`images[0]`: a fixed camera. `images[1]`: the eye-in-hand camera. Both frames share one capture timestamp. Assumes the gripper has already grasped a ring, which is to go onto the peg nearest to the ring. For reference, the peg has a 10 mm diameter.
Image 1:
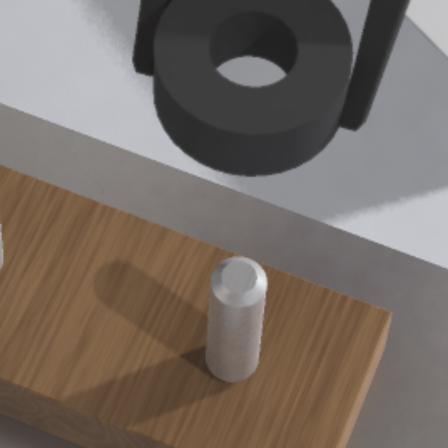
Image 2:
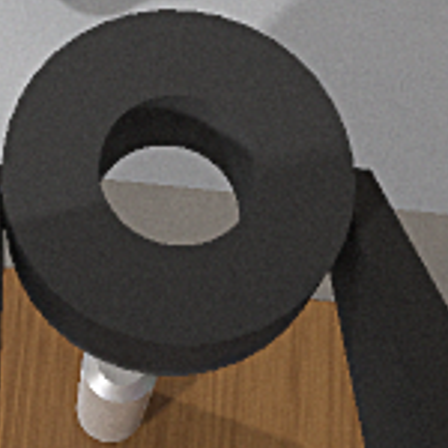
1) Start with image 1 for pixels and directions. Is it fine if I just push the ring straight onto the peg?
Yes. It's lined up and straight, so push it straight on.
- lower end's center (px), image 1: [249, 93]
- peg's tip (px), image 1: [239, 277]
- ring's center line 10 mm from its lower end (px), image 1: [252, 57]
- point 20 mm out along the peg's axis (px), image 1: [244, 221]
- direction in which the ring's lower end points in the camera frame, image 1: [-0.01, 0.55, 0.83]
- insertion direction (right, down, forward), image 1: [-0.01, 0.55, 0.83]
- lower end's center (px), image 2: [166, 214]
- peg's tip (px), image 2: [121, 360]
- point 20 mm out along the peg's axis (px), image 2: [131, 323]
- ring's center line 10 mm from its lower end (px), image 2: [175, 177]
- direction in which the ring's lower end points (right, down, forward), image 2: [-0.01, 0.42, 0.91]
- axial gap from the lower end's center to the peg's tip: 60.3 mm
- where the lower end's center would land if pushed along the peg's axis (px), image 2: [128, 358]
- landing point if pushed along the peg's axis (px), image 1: [234, 277]
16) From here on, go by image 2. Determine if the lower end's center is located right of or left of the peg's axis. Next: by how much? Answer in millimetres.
right, 0.9 mm
